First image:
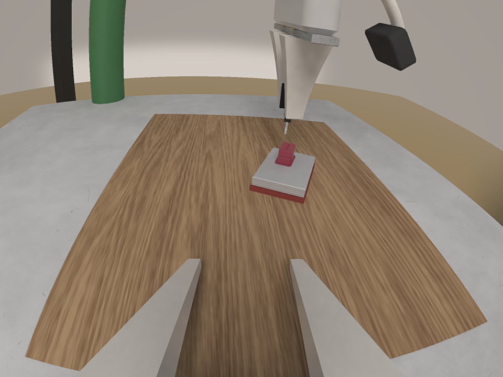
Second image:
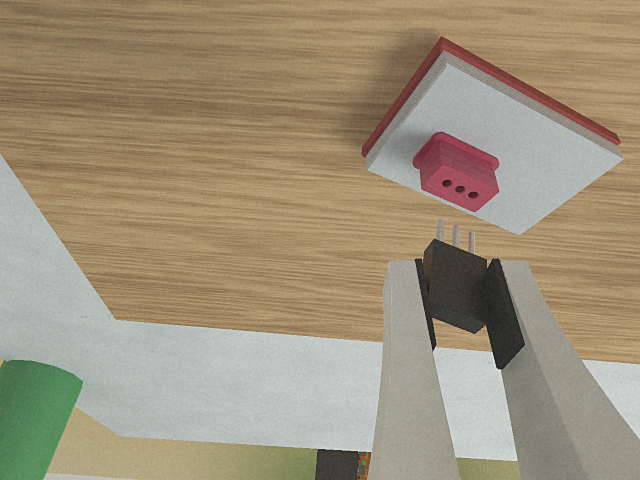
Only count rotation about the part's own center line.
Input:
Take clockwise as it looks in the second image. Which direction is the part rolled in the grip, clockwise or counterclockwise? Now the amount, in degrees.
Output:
17° clockwise

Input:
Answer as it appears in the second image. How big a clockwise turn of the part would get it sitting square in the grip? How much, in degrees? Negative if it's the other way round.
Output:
-17

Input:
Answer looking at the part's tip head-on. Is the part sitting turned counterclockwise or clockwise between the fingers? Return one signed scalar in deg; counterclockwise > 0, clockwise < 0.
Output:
17
